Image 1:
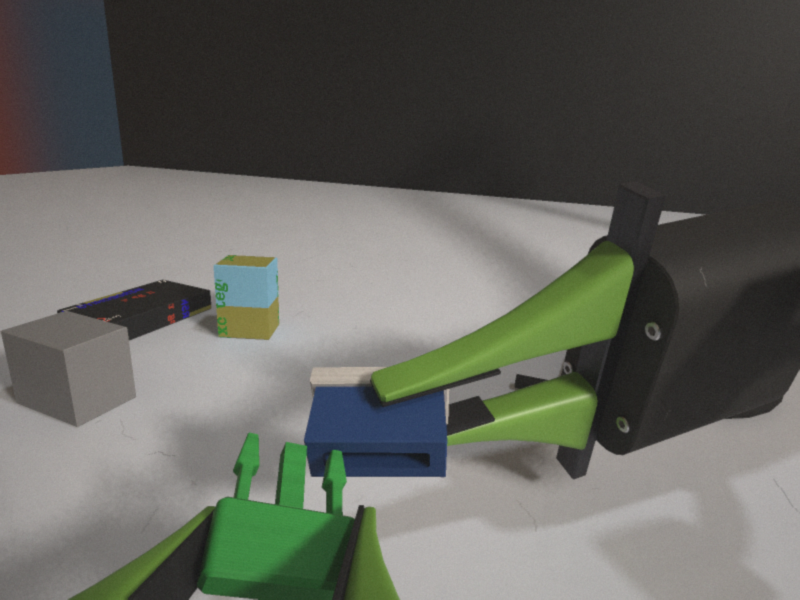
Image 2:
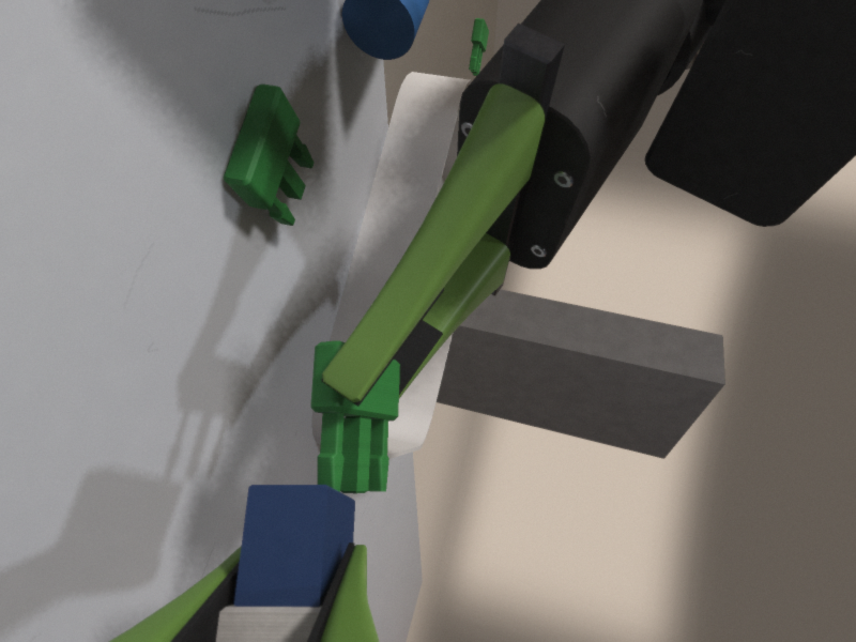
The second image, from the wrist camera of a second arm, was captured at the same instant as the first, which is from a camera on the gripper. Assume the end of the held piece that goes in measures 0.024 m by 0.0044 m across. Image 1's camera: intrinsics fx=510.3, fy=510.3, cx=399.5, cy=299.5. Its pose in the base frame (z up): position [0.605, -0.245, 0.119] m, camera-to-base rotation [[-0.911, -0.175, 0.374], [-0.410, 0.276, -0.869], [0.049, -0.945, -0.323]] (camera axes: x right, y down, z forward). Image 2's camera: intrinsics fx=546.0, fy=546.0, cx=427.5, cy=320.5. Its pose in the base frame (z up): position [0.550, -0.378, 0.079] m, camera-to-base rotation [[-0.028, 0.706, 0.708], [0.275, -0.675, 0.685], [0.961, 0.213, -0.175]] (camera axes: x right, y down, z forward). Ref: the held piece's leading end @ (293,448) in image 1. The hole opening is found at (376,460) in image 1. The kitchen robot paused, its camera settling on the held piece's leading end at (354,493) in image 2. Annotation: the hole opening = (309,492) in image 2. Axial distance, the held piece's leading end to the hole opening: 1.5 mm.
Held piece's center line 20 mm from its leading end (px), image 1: (286,530)
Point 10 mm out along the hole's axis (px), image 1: (373,498)
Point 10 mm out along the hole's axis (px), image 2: (314,440)
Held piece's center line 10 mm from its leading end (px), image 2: (356,447)
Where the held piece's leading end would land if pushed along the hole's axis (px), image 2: (353,500)
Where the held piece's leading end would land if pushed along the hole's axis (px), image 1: (294,443)
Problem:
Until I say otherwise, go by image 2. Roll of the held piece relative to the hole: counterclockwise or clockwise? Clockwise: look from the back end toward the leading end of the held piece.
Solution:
Clockwise
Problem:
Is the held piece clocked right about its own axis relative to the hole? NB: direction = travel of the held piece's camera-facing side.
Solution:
No
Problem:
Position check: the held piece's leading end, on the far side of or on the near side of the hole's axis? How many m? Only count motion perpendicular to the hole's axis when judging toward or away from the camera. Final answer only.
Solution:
0.0170 m to the far side
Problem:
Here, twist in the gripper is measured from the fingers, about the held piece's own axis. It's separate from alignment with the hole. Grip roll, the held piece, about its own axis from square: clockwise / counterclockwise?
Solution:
Clockwise
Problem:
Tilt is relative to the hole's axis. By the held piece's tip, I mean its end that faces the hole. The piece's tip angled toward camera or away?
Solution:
away
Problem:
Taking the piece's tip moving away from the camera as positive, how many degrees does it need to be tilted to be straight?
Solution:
-7.5°
